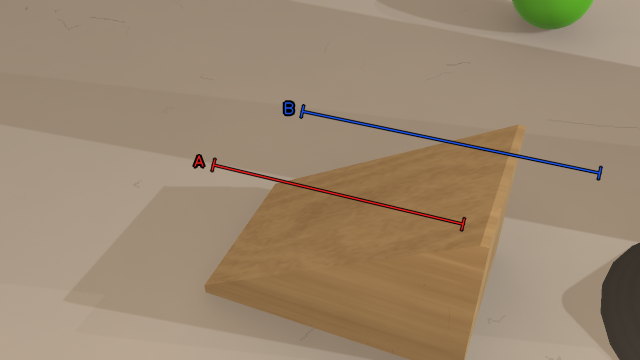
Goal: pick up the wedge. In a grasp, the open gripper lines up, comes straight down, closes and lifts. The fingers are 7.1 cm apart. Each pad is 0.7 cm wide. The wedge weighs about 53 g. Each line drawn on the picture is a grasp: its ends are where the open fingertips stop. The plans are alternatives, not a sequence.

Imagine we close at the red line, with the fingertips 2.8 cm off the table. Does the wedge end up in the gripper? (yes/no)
no

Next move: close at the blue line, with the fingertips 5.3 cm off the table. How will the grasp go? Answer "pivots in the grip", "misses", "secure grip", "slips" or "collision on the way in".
misses
